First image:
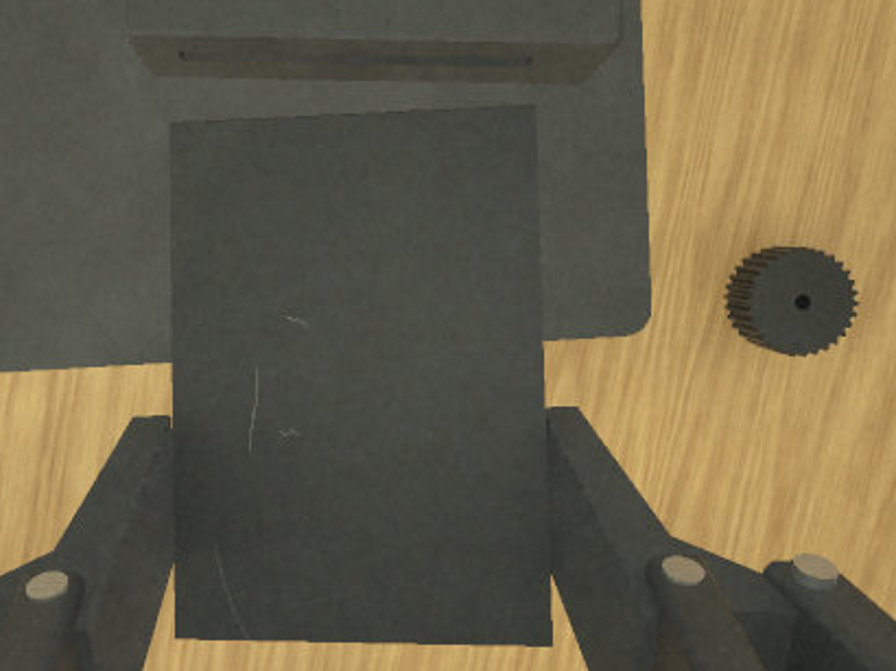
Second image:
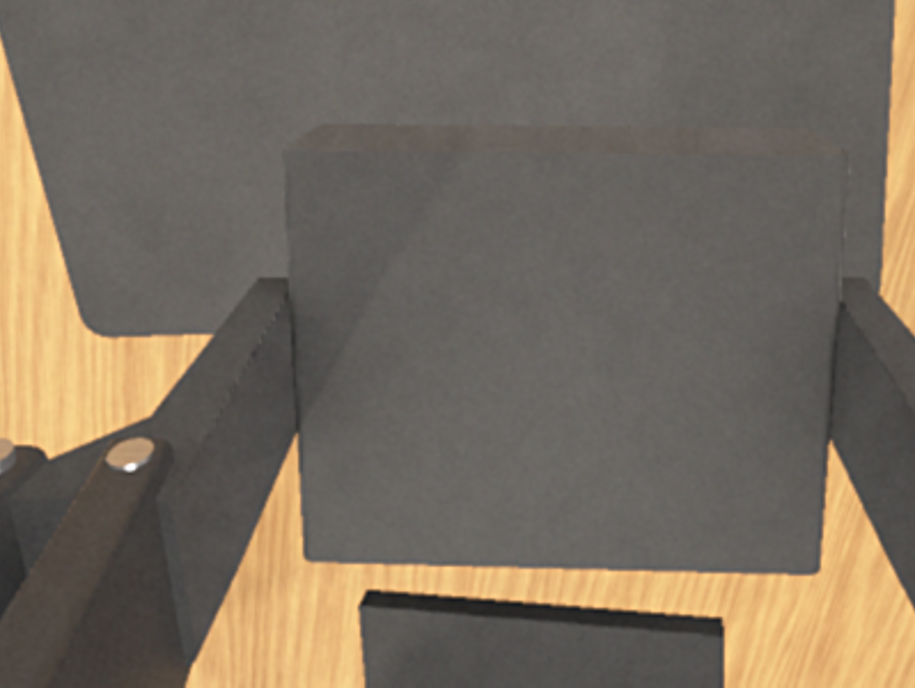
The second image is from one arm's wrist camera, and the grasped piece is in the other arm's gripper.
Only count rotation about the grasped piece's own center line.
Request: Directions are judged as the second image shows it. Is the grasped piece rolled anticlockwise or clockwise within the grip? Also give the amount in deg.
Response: 7° clockwise
